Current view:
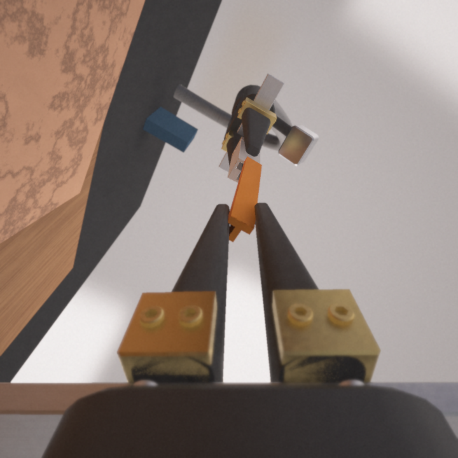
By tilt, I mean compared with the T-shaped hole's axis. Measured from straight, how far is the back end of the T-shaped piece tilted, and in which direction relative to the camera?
4°, toward the camera
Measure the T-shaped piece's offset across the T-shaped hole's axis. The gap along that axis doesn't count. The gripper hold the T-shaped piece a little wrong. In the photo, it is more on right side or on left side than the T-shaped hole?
Right side
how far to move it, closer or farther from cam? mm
farther, 8 mm
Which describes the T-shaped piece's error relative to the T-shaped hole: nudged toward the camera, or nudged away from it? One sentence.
It's nudged toward the camera.
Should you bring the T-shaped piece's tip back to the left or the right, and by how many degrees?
The left, 3°
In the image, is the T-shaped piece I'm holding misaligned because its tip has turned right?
Yes
